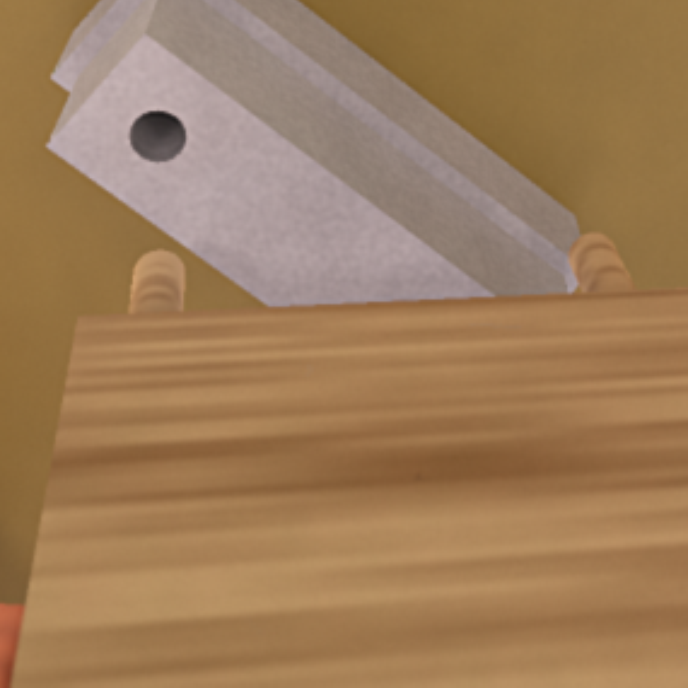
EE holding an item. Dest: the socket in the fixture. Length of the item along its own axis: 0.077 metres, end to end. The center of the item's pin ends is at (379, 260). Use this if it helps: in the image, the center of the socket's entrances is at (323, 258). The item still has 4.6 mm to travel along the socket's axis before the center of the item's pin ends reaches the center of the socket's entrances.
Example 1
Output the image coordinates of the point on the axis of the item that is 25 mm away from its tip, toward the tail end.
(411, 416)

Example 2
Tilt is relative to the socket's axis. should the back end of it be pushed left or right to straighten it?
left

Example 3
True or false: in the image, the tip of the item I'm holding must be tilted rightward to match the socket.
True

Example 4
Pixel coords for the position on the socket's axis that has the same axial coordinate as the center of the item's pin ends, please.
(322, 284)

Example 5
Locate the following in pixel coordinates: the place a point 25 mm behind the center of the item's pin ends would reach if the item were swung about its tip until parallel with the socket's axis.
(381, 430)

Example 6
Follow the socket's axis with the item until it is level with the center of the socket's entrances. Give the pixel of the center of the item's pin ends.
(379, 235)

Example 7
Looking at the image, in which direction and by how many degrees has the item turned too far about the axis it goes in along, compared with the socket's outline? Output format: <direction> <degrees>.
counterclockwise 39

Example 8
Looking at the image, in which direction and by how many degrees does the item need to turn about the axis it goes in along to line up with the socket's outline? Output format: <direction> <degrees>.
clockwise 39

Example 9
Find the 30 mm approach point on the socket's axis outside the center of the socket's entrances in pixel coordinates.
(312, 461)

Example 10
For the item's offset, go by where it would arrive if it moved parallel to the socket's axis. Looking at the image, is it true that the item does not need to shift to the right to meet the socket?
Yes

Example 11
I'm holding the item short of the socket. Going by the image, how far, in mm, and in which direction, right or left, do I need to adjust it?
5 mm, left

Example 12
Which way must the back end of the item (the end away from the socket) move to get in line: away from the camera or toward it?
Away from the camera

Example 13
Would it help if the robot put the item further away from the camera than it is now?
Yes
